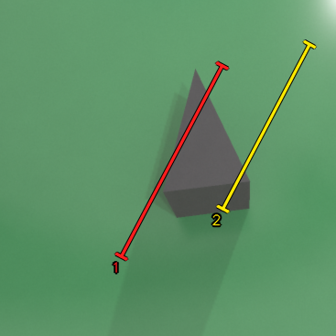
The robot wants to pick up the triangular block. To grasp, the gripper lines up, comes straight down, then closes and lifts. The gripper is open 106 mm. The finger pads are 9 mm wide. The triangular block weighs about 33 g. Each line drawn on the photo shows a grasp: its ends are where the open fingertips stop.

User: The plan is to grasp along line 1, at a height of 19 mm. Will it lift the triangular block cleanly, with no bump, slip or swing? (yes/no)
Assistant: yes
